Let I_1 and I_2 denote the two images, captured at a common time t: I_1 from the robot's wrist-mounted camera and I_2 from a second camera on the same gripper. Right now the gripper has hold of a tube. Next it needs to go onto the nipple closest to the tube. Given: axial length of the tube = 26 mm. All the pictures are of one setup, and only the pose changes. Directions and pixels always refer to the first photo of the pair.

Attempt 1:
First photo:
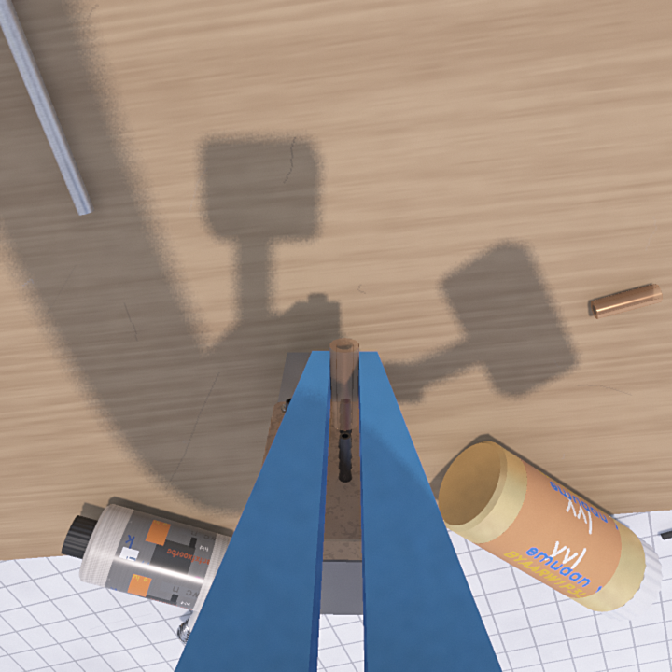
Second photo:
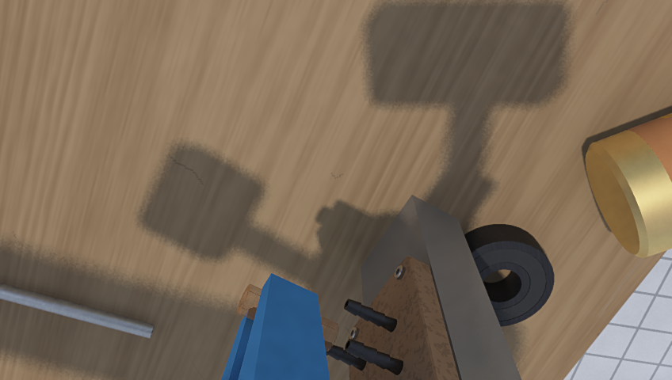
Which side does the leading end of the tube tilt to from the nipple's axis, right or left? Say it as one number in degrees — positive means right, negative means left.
0

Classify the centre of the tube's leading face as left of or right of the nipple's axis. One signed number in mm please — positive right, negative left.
0.0

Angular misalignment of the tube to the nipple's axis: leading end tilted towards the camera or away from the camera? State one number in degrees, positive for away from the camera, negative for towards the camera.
0
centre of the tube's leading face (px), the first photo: [344, 422]
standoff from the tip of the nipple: 4.9 mm

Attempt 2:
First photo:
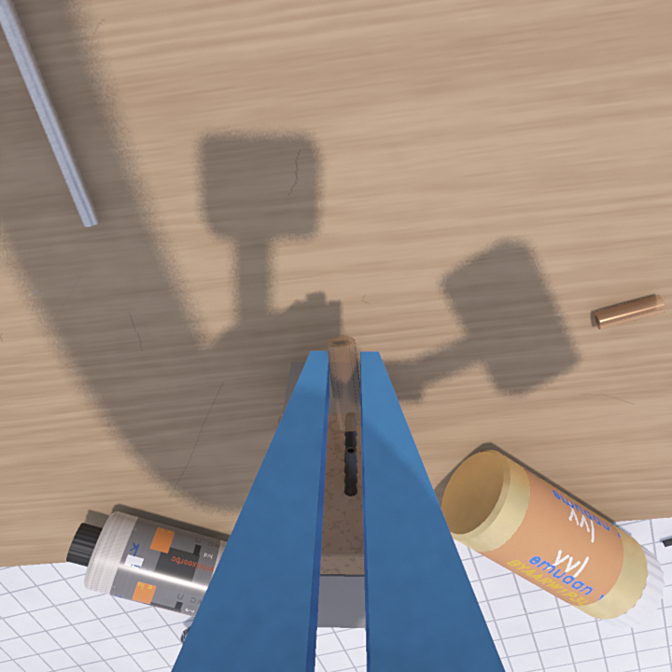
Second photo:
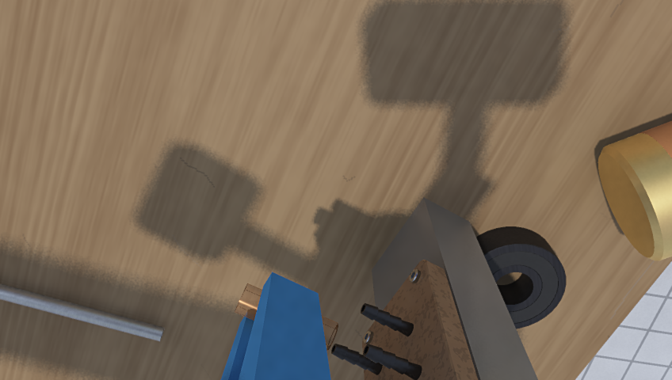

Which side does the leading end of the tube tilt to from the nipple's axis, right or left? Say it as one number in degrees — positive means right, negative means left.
7

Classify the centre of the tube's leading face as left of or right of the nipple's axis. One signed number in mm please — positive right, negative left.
0.1

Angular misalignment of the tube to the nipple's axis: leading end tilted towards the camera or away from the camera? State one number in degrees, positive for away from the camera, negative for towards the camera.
-8
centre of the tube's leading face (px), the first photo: [351, 425]
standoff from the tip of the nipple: 10.3 mm

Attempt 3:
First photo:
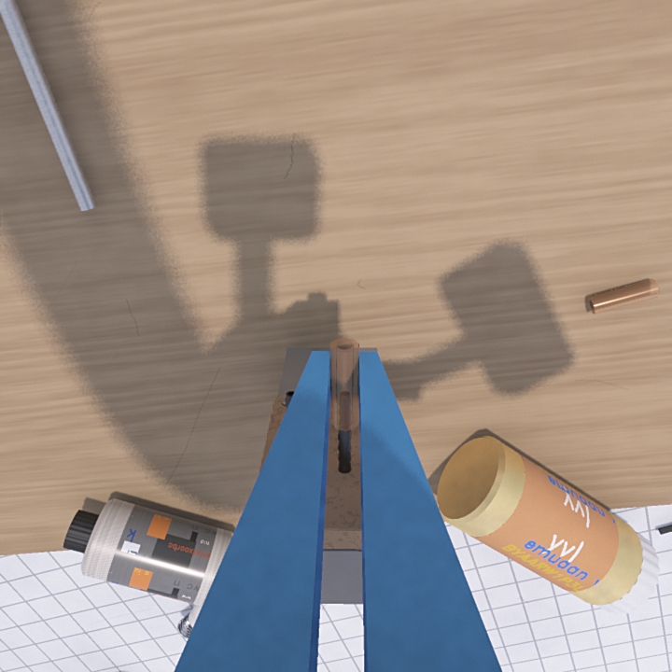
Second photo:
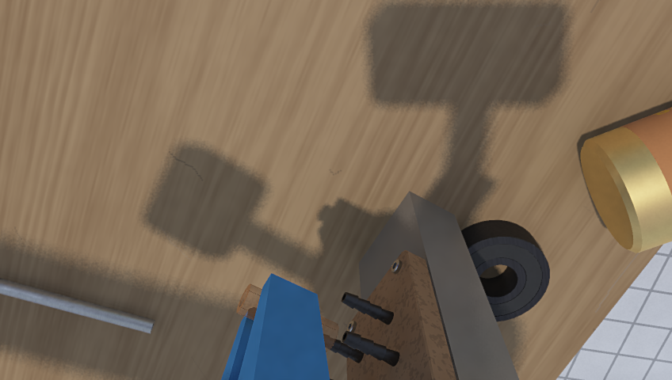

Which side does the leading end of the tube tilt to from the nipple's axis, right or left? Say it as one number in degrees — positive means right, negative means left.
0

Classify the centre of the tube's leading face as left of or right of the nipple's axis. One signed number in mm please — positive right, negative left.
0.1

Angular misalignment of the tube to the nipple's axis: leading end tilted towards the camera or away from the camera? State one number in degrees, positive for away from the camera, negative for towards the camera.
0
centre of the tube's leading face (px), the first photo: [344, 422]
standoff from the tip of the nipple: 4.1 mm

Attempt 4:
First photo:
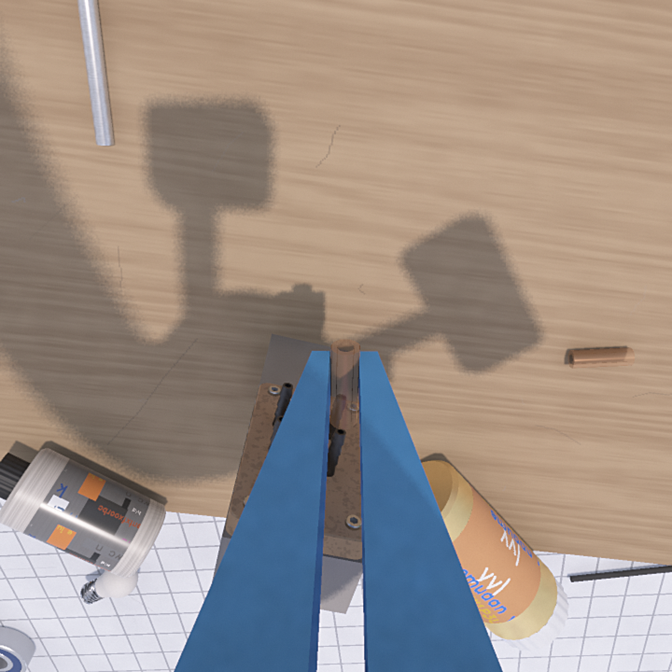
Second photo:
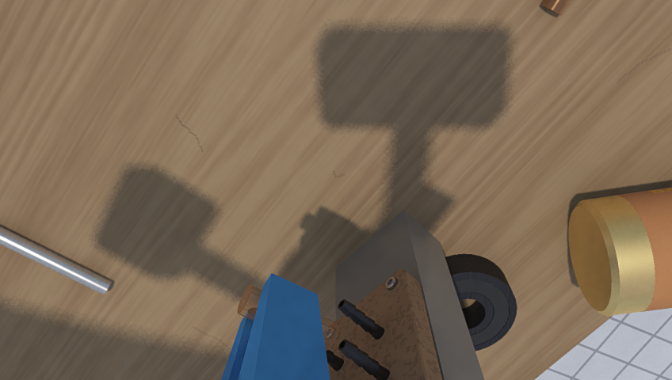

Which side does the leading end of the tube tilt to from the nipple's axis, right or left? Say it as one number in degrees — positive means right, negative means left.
12

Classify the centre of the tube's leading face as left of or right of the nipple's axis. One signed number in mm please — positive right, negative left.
-0.2

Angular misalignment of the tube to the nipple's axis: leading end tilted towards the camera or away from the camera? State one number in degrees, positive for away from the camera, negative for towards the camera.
5
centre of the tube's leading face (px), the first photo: [343, 421]
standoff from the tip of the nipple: 3.9 mm
